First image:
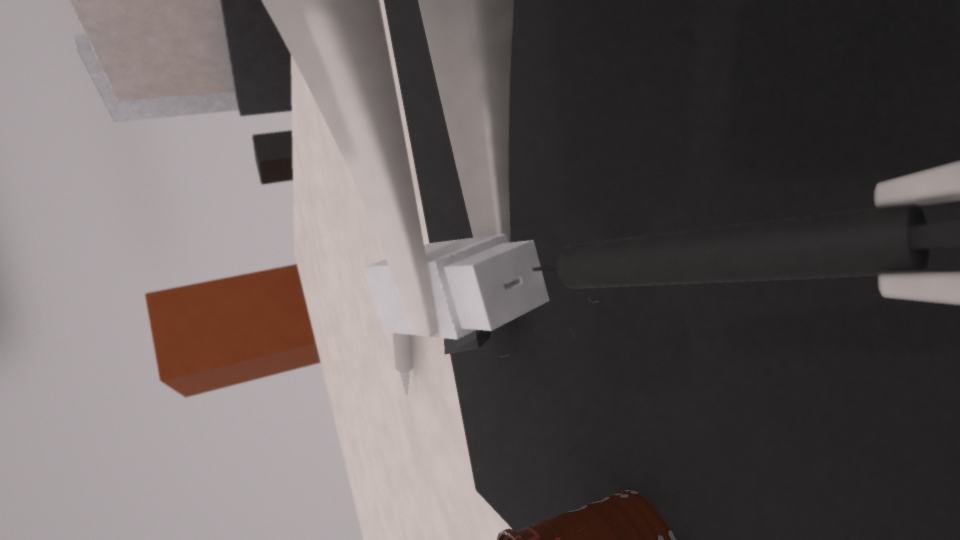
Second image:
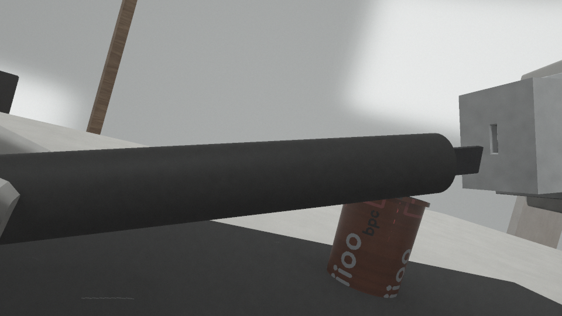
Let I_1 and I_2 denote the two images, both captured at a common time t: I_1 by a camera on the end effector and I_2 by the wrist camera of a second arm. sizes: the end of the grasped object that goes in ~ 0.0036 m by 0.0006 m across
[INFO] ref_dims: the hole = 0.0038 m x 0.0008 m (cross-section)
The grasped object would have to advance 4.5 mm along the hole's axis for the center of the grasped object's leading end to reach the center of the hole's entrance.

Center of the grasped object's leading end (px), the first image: (539, 269)
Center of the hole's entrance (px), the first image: (513, 283)
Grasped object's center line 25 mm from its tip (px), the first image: (672, 258)
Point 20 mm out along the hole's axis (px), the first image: (604, 281)
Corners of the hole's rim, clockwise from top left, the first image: (504, 285), (520, 278), (521, 282), (505, 289)
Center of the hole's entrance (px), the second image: (493, 139)
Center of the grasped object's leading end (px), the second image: (479, 159)
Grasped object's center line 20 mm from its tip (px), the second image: (343, 170)
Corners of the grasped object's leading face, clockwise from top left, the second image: (479, 145), (483, 146), (478, 173), (474, 171)
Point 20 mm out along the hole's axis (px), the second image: (368, 141)
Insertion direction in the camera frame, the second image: [0.95, -0.03, 0.30]
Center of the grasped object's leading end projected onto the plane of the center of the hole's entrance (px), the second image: (505, 158)
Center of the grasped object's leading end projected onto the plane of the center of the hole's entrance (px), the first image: (521, 270)
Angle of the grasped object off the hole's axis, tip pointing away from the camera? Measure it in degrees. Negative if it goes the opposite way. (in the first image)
-1
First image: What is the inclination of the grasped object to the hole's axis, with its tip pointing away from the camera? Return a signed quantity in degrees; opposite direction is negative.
-1
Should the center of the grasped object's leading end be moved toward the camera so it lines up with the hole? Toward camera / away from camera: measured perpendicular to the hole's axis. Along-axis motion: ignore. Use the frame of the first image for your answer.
Yes
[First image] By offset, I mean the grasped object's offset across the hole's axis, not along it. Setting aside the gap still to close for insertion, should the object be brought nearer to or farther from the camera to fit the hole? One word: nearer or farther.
nearer
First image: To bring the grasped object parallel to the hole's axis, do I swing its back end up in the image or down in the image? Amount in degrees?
1° down
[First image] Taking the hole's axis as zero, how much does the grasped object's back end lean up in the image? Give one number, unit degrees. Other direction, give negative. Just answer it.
+1
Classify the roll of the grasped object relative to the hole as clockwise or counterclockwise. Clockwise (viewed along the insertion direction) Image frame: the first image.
Clockwise
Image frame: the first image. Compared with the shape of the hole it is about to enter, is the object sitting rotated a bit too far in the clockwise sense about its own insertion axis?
Yes
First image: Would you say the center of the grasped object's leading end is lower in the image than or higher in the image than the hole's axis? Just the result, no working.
Higher
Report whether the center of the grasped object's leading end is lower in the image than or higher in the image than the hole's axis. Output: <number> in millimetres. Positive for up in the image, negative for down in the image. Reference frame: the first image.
+2.3
